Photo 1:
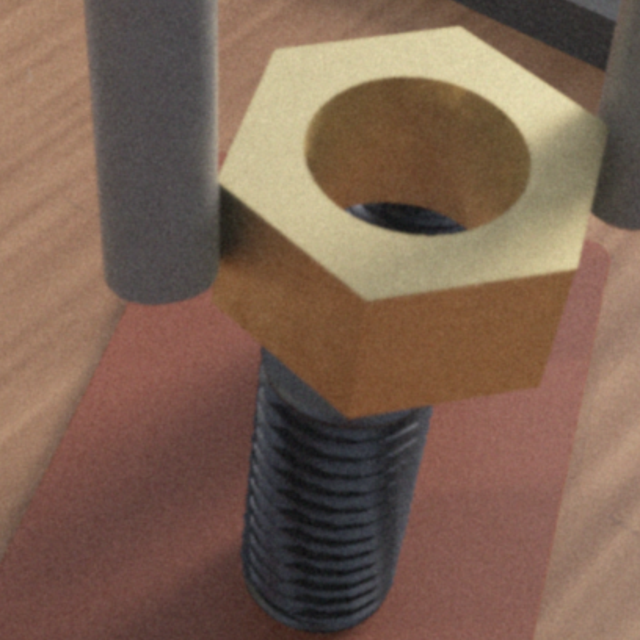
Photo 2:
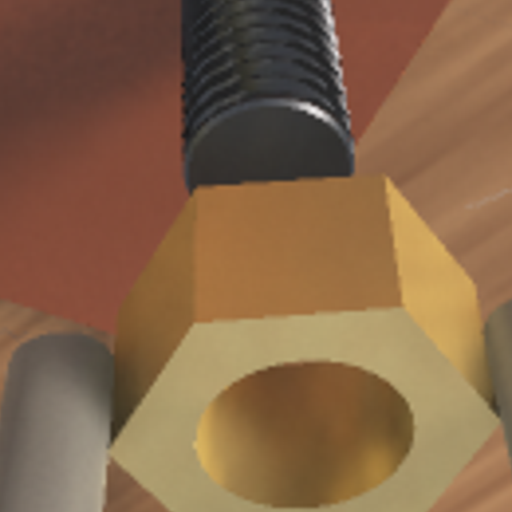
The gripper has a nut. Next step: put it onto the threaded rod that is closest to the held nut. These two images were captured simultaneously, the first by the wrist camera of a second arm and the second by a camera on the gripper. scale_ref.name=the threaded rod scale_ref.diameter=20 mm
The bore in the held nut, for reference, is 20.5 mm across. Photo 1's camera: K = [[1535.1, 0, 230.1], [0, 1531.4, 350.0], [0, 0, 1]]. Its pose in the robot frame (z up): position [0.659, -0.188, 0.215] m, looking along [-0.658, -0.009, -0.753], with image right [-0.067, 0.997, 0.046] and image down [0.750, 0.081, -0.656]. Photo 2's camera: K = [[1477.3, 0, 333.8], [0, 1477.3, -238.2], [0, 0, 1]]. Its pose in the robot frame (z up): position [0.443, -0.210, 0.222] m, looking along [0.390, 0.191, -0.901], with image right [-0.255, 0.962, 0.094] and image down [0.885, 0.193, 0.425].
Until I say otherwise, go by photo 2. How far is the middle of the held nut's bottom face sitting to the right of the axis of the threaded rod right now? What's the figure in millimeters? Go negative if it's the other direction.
1.8
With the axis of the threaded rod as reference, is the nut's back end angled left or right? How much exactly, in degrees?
1° left
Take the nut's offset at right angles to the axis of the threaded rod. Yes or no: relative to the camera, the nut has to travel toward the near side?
Yes
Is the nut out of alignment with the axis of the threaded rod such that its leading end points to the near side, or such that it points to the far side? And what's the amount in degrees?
2° to the near side
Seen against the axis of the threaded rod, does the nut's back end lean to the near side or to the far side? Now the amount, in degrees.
2° to the far side
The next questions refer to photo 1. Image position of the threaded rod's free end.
(351,353)
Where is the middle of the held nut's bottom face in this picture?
(395,276)
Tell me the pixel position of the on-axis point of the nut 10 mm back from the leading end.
(407,206)
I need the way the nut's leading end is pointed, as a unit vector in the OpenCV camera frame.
[-0.03, 0.62, 0.78]
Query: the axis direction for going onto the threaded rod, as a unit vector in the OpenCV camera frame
[-0.05, 0.66, 0.75]
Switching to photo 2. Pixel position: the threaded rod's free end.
(269,171)
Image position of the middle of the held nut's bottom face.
(296,294)
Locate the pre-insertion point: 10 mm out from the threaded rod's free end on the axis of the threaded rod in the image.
(274,234)
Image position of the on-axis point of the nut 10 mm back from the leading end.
(301,374)
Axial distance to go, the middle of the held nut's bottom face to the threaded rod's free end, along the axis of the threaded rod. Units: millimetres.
15.2 mm
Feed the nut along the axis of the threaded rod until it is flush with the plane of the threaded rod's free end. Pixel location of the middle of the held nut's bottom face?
(287,194)
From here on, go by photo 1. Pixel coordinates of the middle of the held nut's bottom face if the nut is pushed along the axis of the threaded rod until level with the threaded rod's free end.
(377,375)
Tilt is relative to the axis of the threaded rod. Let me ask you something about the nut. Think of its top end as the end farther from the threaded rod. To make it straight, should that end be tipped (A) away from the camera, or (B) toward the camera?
A
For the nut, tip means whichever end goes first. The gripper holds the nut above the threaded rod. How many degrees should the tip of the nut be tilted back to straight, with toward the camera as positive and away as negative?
+3°
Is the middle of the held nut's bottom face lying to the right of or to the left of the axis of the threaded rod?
right
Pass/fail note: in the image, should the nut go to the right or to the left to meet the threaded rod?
To the left
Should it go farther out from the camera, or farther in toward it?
Farther out from the camera, 2.5 mm.
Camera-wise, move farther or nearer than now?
Farther
